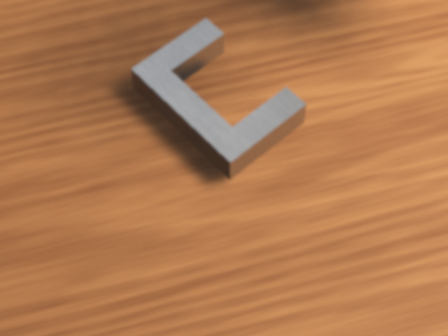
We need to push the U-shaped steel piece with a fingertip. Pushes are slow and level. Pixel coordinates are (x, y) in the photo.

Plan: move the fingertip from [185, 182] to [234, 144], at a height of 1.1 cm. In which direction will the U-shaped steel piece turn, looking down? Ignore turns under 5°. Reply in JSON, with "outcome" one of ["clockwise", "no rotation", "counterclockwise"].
{"outcome": "counterclockwise"}
